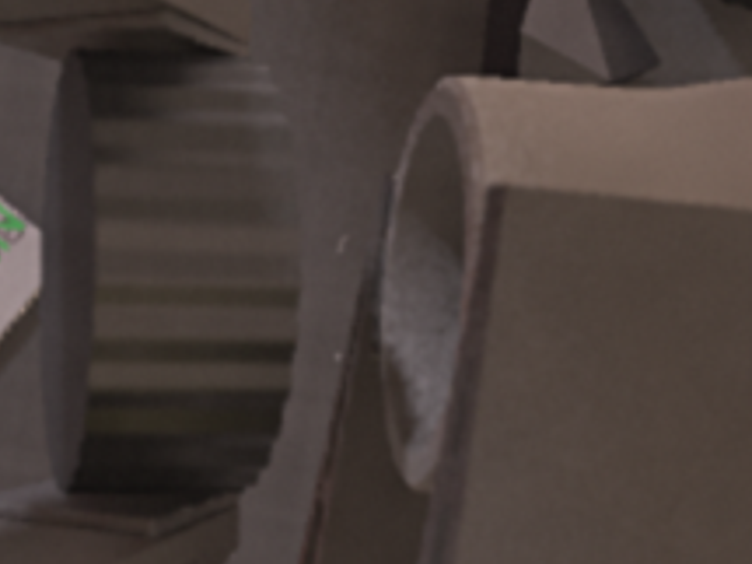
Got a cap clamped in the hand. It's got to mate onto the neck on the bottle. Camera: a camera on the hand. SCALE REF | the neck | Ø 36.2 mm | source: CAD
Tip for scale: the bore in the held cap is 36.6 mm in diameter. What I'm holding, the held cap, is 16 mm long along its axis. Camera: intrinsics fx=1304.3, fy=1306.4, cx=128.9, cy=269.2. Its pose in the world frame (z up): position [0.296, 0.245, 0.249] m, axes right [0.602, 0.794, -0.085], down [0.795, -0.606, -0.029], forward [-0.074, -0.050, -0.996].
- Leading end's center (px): [236, 274]
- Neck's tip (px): [421, 283]
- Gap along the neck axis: 0.0157 m
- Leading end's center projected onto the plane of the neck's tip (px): [403, 286]
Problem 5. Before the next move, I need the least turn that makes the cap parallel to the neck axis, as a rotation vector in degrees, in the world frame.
[8, -7, -3]
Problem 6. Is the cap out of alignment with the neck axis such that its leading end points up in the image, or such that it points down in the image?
Up
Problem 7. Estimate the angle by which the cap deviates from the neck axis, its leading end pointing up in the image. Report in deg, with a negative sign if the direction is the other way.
+3
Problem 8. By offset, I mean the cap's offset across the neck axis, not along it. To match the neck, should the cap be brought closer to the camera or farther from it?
Closer
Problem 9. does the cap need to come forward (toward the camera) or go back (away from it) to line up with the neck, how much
forward, 7.6 mm
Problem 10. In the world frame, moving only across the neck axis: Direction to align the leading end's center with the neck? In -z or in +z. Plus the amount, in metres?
+z, 0.0075 m
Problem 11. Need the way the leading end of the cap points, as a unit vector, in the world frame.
[0.60, 0.76, -0.26]
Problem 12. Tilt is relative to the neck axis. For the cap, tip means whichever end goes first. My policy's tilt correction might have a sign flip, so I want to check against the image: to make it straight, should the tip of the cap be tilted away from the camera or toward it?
The tip should be tilted toward the camera.
